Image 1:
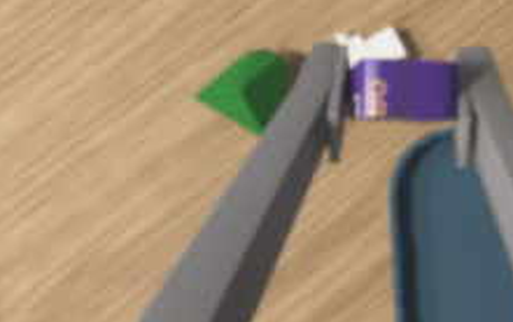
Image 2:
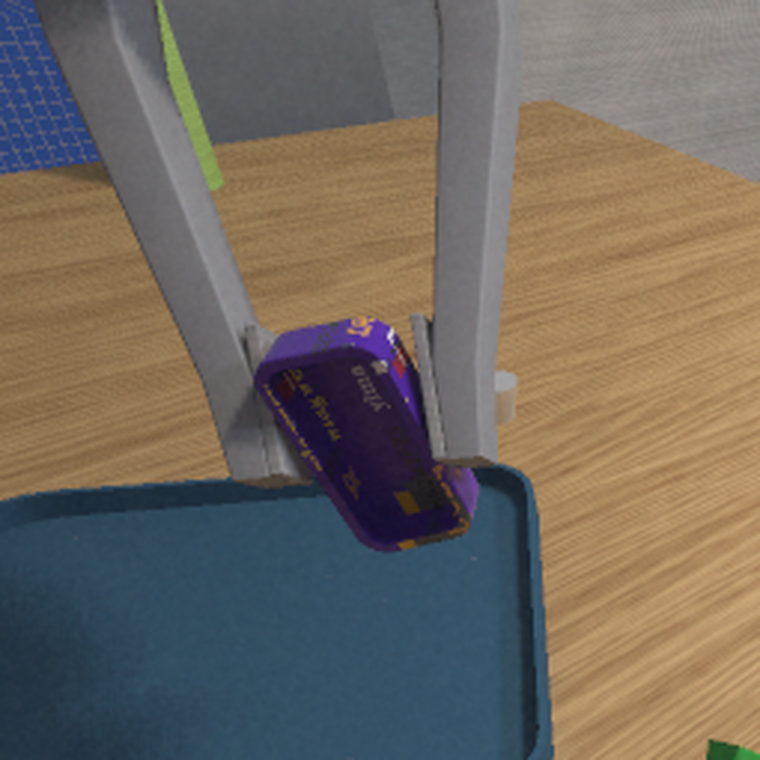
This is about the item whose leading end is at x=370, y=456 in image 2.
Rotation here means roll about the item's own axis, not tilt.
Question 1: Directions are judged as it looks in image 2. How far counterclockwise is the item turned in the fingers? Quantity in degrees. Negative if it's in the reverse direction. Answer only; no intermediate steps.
8.4
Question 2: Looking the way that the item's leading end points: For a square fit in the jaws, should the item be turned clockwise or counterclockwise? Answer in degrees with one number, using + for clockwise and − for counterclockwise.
-8.4
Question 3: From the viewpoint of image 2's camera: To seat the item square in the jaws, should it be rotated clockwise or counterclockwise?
Clockwise
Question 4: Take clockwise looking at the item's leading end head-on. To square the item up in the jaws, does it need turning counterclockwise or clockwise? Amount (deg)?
Clockwise, 8.4°
